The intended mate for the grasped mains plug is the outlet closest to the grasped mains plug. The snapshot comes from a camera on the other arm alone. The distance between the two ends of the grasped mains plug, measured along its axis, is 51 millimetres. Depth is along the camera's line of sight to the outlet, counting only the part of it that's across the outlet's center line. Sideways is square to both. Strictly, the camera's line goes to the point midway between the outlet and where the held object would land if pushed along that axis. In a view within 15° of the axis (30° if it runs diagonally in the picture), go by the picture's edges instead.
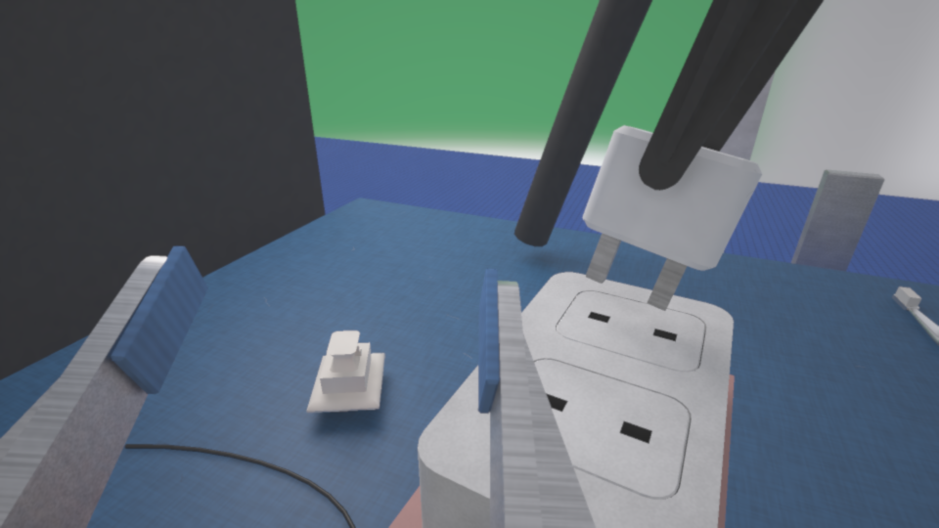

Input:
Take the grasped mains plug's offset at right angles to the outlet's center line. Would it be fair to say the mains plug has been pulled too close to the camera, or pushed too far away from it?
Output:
pushed
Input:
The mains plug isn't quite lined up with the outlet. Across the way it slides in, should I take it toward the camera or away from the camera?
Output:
toward
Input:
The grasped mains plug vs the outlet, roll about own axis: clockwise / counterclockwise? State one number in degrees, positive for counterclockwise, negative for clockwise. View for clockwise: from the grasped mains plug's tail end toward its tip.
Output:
-3
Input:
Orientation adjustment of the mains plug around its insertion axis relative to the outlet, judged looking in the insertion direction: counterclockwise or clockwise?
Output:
counterclockwise
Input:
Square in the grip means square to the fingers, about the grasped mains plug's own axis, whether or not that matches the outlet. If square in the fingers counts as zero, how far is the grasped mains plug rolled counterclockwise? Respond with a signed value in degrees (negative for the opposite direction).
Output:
10
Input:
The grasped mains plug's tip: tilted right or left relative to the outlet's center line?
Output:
left
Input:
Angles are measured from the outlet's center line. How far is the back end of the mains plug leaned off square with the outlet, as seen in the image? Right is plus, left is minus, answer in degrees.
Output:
11°
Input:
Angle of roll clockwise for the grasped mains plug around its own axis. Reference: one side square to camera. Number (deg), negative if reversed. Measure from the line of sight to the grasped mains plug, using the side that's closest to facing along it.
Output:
5
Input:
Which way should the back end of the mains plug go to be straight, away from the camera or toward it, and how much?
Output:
Toward the camera, 9 degrees.
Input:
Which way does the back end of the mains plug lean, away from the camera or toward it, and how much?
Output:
Away from the camera, 9 degrees.
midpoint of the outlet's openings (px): (631, 325)
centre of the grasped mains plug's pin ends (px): (624, 292)
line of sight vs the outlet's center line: 58°
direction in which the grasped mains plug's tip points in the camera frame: [-0.25, 0.89, 0.38]
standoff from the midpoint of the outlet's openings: 10 mm
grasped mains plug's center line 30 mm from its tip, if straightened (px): (640, 209)
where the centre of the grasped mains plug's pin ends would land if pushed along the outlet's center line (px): (620, 317)
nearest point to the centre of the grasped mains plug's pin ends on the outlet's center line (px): (636, 300)
